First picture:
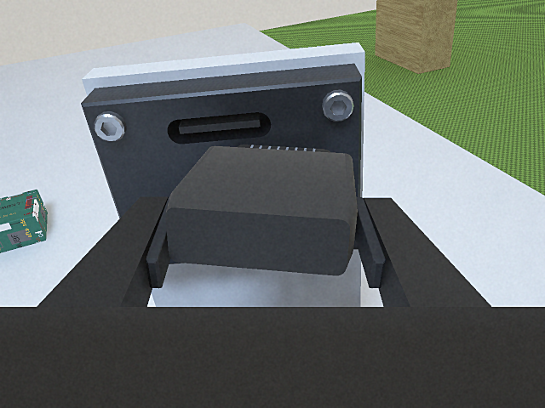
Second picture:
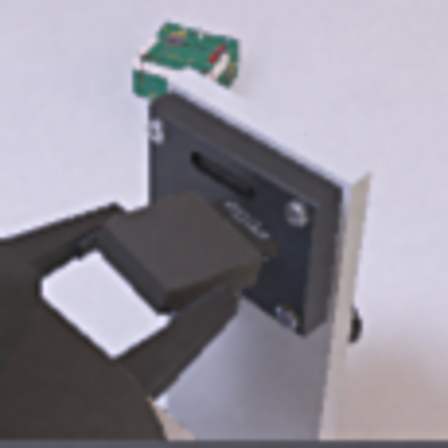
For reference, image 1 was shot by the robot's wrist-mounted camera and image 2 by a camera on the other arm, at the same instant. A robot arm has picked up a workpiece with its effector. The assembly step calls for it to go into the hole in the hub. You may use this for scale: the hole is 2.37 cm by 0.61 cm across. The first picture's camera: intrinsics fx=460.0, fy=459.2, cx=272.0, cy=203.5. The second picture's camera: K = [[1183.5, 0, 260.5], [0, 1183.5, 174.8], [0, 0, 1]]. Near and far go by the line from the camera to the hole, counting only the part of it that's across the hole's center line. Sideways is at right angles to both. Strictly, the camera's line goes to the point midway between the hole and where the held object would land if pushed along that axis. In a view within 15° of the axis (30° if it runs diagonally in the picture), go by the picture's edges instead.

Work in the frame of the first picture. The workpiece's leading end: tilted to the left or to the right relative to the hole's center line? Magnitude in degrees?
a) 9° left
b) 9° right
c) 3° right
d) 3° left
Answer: b
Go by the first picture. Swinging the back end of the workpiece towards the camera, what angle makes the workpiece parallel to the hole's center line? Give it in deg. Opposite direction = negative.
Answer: -8
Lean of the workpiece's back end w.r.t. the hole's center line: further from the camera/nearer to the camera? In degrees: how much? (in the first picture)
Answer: Nearer, 8°
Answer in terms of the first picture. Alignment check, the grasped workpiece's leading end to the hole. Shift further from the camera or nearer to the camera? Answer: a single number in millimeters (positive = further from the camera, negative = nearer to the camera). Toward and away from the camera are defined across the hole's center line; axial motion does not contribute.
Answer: -5
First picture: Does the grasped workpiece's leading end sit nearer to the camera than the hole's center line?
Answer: No
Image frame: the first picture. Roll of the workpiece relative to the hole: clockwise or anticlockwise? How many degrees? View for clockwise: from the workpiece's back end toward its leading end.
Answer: Clockwise, 6°
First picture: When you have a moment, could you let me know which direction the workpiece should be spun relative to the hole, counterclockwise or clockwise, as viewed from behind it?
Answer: Counterclockwise
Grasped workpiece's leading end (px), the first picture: [283, 158]
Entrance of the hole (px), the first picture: [219, 128]
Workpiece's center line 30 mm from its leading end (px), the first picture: [264, 214]
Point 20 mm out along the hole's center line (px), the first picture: [210, 171]
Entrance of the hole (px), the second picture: [222, 176]
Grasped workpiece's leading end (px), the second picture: [250, 226]
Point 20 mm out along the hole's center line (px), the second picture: [169, 209]
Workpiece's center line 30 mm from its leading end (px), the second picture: [161, 258]
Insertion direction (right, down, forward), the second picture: [0.66, -0.43, 0.61]
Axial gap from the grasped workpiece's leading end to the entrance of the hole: 3 mm
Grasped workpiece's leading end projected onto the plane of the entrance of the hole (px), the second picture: [259, 220]
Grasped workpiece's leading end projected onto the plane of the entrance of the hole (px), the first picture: [282, 151]
